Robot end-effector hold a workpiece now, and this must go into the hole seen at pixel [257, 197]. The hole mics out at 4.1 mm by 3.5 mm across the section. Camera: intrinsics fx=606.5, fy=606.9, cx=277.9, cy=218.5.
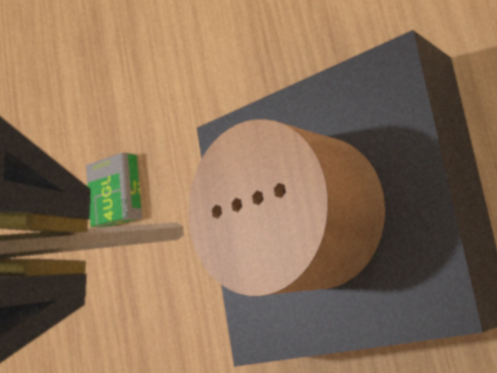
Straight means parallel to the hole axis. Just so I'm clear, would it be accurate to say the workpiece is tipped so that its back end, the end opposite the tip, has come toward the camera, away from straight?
Yes
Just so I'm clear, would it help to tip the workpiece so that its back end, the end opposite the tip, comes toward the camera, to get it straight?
No
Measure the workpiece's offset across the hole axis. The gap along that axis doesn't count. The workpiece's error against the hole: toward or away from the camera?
Toward
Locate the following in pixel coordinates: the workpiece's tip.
(178, 230)
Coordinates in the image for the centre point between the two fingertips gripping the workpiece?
(58, 245)
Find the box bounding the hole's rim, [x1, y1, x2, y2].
[251, 190, 263, 205]
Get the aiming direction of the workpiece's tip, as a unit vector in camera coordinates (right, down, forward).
[0.52, -0.04, 0.85]
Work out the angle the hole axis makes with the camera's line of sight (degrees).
38
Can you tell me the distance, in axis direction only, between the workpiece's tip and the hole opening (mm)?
35.7
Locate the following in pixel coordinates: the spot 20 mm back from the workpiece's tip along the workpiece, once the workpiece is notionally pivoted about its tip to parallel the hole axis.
(91, 227)
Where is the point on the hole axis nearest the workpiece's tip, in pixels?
(148, 185)
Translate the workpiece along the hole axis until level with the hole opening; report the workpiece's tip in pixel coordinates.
(285, 234)
